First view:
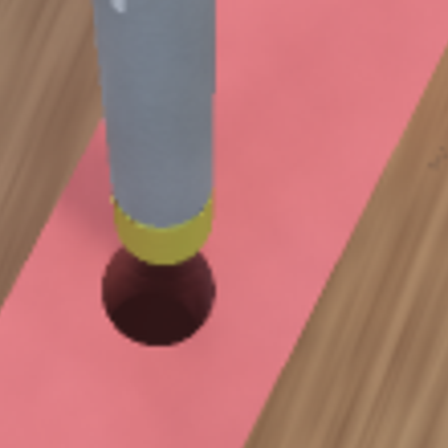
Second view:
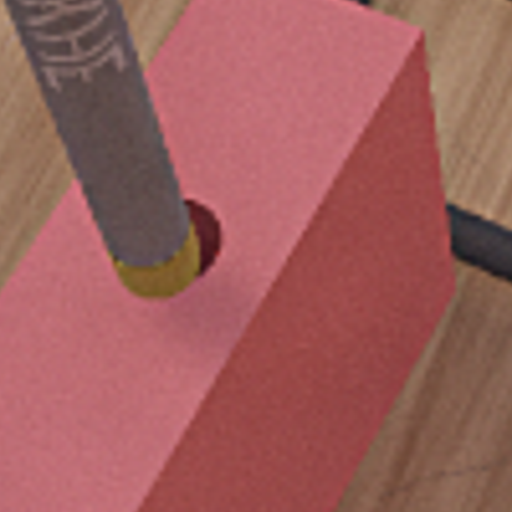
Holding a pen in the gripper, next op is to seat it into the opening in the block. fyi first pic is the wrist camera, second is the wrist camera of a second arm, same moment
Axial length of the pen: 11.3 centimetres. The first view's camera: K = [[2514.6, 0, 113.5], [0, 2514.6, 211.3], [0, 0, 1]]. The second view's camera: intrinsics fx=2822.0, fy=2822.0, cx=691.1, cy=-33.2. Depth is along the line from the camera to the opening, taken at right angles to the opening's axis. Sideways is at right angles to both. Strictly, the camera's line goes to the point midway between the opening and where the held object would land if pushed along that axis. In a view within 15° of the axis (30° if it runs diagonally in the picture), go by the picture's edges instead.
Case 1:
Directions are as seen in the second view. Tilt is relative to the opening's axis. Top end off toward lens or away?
toward

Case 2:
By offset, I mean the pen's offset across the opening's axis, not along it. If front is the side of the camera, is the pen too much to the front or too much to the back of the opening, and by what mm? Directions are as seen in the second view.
Too much to the front, 4.9 mm.

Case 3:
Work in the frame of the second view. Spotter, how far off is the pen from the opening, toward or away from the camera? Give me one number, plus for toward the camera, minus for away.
+4.9 mm

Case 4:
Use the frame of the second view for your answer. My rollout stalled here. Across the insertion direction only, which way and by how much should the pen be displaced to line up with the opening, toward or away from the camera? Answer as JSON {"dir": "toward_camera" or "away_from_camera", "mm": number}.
{"dir": "away_from_camera", "mm": 4.9}

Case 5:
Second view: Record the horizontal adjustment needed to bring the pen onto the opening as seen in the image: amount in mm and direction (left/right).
1.9 mm right
